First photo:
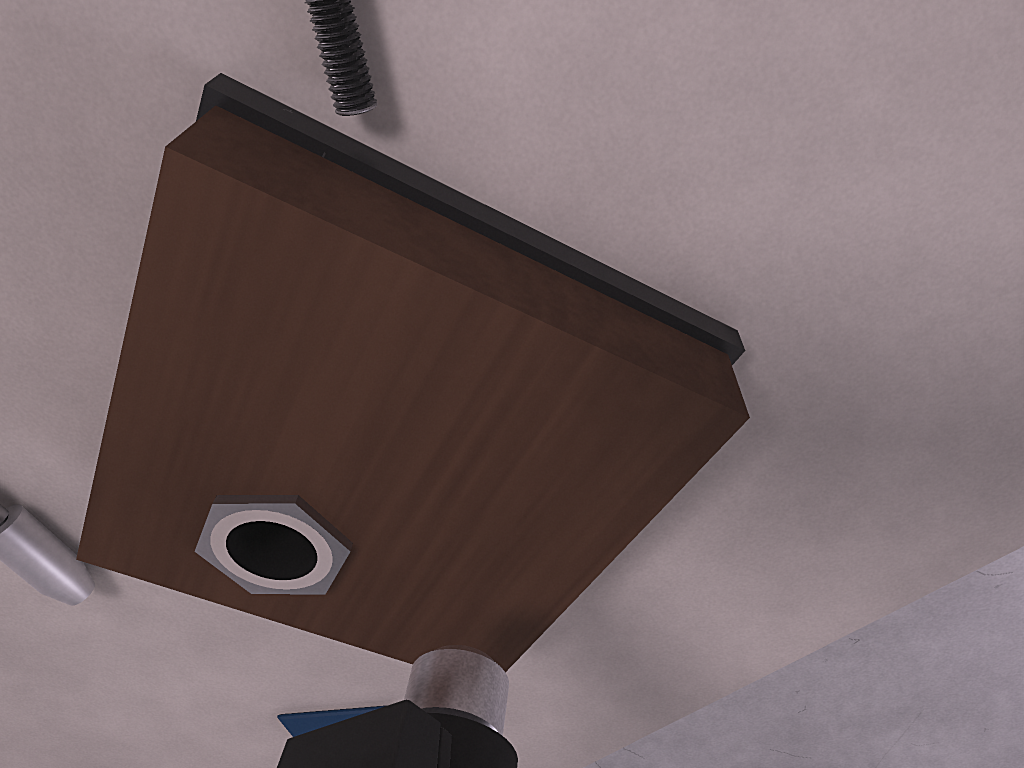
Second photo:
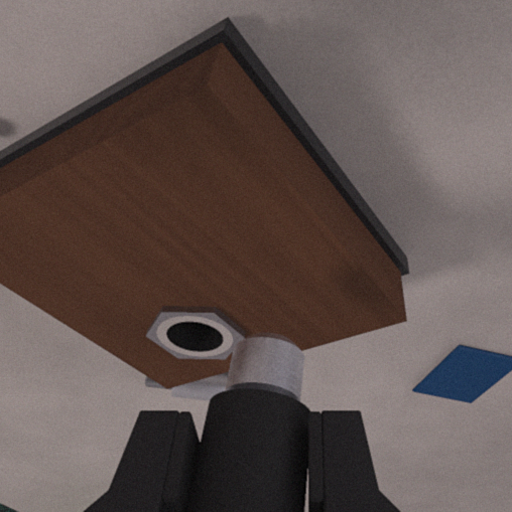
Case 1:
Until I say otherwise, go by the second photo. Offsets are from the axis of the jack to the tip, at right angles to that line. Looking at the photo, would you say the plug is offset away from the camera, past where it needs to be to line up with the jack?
No

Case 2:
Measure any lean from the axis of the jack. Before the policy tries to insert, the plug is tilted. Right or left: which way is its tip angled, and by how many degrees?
Right, 3 degrees

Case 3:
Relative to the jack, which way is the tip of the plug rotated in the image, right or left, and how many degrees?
Right, 3 degrees

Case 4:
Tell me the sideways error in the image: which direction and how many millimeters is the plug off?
Right, 19 mm

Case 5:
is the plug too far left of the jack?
no

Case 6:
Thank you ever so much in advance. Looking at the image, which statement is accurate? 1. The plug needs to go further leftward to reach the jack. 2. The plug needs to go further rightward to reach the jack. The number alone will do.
1

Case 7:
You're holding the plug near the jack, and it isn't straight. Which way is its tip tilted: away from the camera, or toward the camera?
toward
